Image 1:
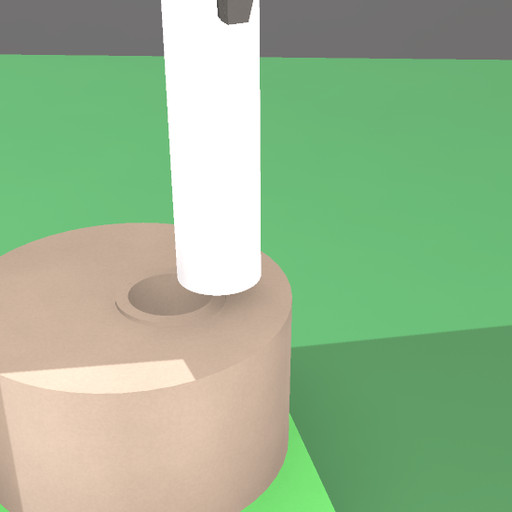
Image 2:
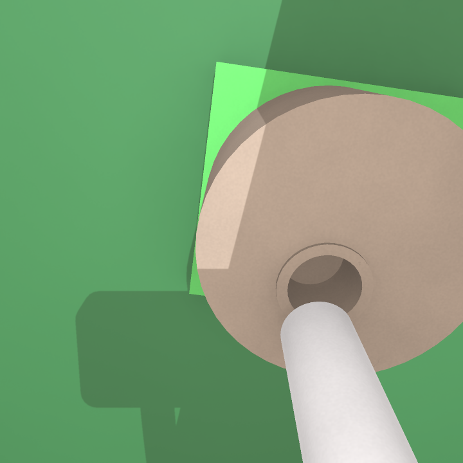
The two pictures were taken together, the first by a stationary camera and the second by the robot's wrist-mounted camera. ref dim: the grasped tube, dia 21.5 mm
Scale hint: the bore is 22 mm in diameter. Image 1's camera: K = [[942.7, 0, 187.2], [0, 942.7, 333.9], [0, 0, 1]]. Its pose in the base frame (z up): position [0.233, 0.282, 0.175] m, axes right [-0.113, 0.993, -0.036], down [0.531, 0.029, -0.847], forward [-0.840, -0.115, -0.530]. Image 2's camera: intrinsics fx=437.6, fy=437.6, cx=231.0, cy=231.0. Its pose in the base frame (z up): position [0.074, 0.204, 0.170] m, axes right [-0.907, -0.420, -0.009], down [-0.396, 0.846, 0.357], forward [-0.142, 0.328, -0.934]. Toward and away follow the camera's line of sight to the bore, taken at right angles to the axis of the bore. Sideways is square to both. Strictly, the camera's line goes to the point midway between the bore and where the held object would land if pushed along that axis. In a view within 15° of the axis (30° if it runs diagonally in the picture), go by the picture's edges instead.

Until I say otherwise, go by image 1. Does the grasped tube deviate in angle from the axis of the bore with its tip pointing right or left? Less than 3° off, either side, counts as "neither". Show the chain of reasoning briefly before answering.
Tip at (219, 274)
50 mm back along its center line: (212, 81)
If it were straight, that would be at (214, 82)
The difference has a component of 2.0 px left
At about 4.37 px/mm, that's 2.0 / 4.37 = 0.5 mm
Its rear end leans asin(0.5 / 50) = 1° that way, so its tip points right
Answer: neither

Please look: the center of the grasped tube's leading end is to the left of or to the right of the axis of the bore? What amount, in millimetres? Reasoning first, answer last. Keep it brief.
Tip at (219, 274), bore at (170, 293)
Gap along the axis ≈ 4.1 mm
Pushed straight in, it lands at (219, 288)
Its miss has a component of 49.1 px right
Scale that way ≈ 3.87 px/mm
Offset = 49.1 / 3.87 = 12.7 mm
Answer: 12.7 mm right

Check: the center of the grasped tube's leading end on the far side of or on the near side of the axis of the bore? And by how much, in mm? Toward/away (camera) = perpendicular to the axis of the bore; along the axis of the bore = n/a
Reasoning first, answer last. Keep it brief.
Image 1: tip at (219, 274), bore at (170, 293)
Image 2: tip at (316, 333), bore at (324, 289)
Let g be the gap along the axis, d the offset away from image 1's camera, and s the offset to the right in image 1
s ≈ 12.7 mm
In image 1 it looks 4.2 mm out along the axis: 0.87 g + 0.49 d - 0.01 s = 4.2
In image 2 it looks -6.9 mm across the axis (right is positive): 0.76 d - 0.65 s = -6.9
Solving: g = 4.0 mm, d = 1.8 mm
Answer: 1.8 mm to the far side
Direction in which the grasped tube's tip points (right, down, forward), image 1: [0.05, 0.85, 0.53]
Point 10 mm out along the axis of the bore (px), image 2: (331, 306)
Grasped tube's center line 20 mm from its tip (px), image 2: (331, 378)
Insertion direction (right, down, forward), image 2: [0.01, -0.36, 0.93]
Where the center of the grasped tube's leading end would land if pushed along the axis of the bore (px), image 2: (314, 325)
